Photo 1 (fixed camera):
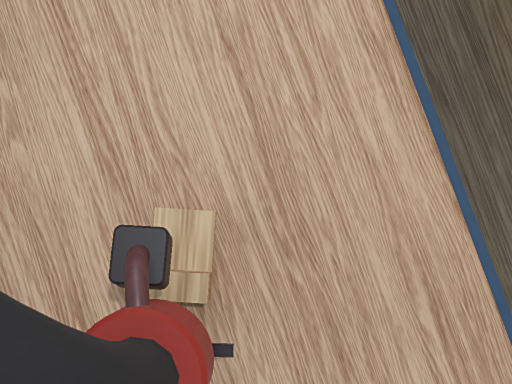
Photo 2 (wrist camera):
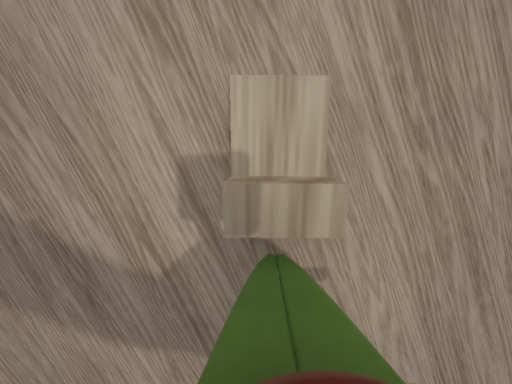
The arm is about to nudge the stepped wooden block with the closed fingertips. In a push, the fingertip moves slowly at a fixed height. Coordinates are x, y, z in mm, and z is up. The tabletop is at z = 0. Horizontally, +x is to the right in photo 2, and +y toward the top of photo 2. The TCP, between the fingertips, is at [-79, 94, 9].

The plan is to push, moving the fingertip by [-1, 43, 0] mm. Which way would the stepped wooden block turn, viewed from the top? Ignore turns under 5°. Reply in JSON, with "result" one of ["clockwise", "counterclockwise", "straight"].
{"result": "straight"}

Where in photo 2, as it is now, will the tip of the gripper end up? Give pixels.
[275, 186]

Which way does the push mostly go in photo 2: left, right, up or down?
up

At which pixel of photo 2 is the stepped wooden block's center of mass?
[278, 167]

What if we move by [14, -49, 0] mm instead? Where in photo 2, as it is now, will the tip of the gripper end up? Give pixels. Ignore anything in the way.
[295, 325]
